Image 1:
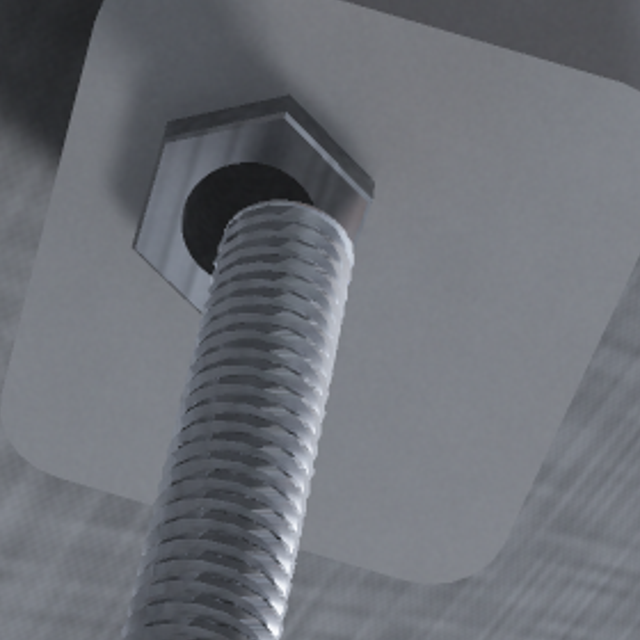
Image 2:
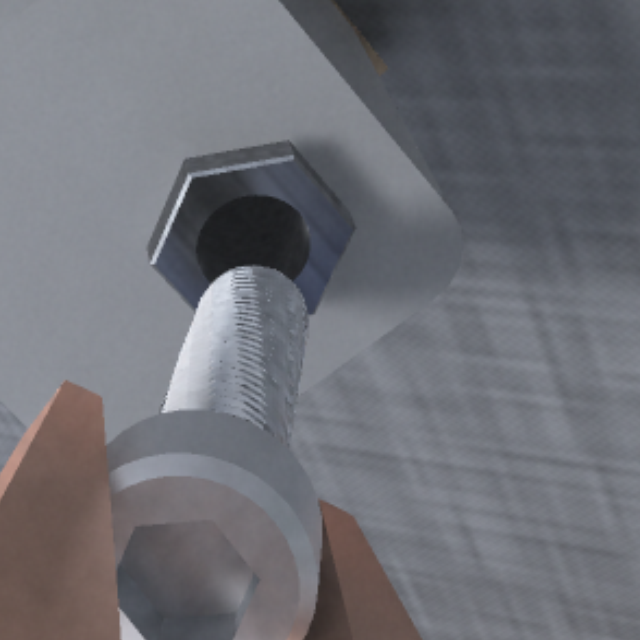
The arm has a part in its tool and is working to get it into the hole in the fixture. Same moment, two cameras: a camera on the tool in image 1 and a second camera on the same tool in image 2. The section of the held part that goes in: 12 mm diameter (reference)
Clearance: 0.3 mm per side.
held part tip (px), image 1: (287, 246)
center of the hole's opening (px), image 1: (249, 226)
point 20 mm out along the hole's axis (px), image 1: (225, 329)
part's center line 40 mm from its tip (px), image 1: (206, 612)
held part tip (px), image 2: (253, 316)
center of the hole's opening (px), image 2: (253, 247)
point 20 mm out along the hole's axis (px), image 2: (281, 338)
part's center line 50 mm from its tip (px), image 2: (210, 481)
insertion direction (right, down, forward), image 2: [-0.07, -0.44, 0.89]
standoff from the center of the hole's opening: 8 mm
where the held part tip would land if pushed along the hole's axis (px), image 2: (244, 283)
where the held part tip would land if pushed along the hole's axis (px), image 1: (294, 209)

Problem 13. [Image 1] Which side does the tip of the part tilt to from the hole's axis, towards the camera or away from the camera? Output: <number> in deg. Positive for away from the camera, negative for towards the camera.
-18.3

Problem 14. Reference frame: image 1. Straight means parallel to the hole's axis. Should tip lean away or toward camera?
away

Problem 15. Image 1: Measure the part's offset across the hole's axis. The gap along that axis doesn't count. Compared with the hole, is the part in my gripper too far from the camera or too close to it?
It's too close to the camera.

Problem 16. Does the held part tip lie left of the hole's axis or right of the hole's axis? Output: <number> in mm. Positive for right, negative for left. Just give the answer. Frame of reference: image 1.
4

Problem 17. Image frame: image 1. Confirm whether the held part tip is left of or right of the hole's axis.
right
